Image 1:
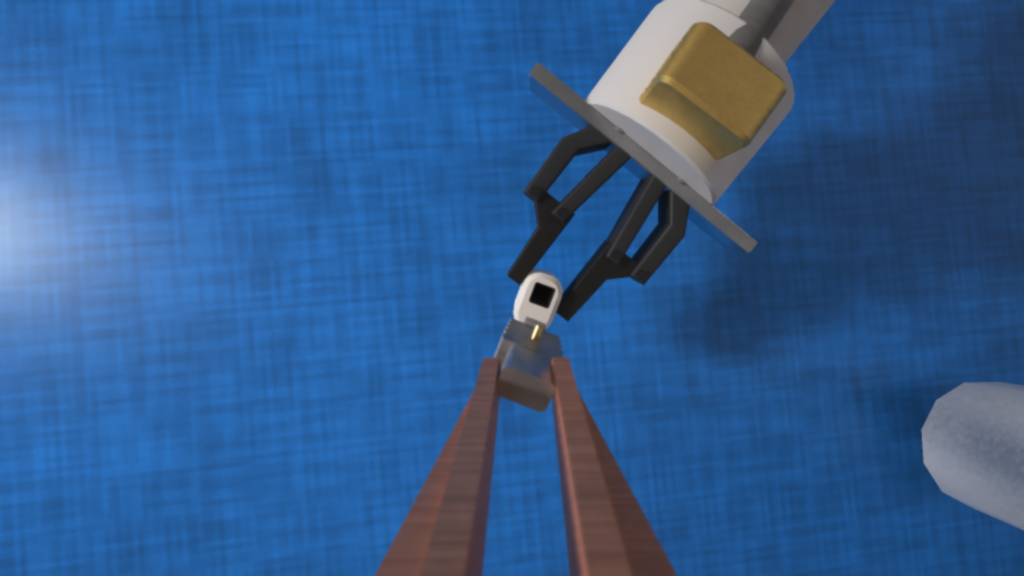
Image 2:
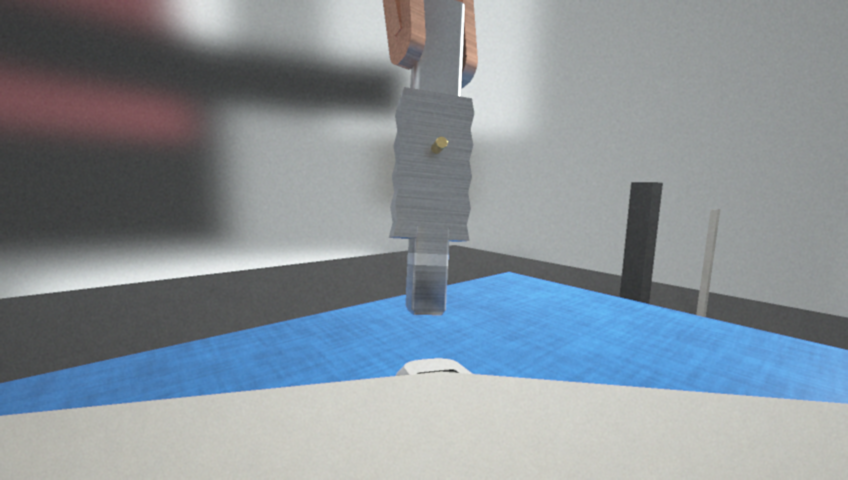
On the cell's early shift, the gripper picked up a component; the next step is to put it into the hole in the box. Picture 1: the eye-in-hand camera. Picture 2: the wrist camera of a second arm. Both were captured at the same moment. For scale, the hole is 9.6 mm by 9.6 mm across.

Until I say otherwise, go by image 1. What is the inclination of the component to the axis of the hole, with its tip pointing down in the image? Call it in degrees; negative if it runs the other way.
+3
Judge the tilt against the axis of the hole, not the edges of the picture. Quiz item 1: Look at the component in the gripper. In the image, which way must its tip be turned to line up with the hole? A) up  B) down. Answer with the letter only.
A
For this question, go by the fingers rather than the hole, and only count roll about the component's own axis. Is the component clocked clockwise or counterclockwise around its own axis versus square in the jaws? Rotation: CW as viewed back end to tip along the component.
clockwise
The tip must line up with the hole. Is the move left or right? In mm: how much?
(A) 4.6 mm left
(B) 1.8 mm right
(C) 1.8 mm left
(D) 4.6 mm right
D
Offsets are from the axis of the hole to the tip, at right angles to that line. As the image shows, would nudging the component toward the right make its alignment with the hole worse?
No
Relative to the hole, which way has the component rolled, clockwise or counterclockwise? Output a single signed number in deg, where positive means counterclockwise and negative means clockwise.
-1
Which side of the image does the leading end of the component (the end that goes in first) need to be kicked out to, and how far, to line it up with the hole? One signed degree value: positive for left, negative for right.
2°
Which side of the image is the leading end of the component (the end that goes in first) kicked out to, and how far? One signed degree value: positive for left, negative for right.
-2°
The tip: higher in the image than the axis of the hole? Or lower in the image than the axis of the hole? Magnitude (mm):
lower, 12.6 mm
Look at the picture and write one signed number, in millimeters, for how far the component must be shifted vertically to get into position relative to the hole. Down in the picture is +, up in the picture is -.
-12.6 mm
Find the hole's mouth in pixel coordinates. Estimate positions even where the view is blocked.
(542, 295)
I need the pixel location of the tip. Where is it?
(532, 329)
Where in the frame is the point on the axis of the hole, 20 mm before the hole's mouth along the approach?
(544, 302)
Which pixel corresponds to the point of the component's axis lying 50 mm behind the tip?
(528, 356)
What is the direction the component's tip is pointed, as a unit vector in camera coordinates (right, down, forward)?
[0.03, -0.09, 0.99]
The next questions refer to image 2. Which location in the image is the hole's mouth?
(441, 376)
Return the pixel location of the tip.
(424, 312)
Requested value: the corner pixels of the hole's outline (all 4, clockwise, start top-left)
(415, 372), (454, 368), (469, 381), (426, 386)
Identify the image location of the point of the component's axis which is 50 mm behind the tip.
(433, 127)
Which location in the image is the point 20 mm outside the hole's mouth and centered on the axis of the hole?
(439, 286)
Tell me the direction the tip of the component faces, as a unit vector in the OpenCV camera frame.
[-0.05, 1.00, -0.05]
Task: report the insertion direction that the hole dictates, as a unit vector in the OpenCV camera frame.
[0.02, 1.00, -0.07]
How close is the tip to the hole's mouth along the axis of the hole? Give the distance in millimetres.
12.5 mm
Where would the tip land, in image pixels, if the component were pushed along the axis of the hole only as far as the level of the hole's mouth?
(425, 361)
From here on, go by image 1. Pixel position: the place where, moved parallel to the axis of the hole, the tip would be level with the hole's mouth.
(531, 323)
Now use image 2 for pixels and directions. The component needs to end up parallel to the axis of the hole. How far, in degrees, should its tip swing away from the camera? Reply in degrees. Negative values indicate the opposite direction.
-1
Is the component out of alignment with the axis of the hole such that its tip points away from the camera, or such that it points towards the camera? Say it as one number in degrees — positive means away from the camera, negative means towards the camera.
+1
